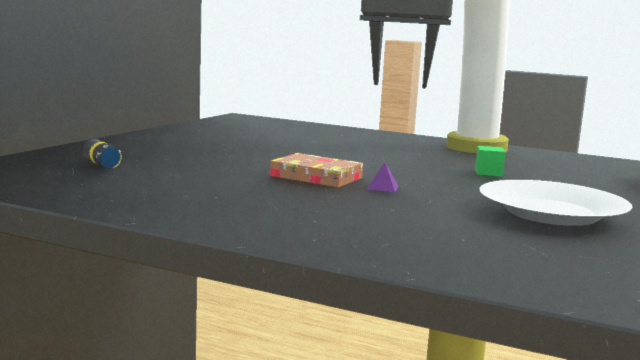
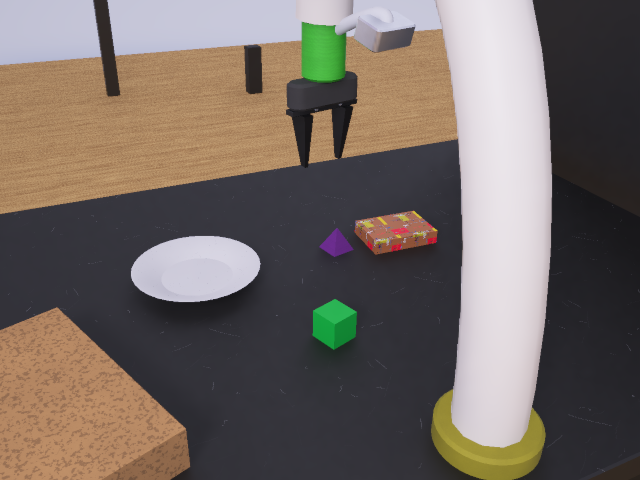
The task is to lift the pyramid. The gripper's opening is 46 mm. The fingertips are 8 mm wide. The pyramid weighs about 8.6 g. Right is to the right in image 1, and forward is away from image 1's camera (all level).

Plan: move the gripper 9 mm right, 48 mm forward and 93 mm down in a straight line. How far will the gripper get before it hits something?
All the way
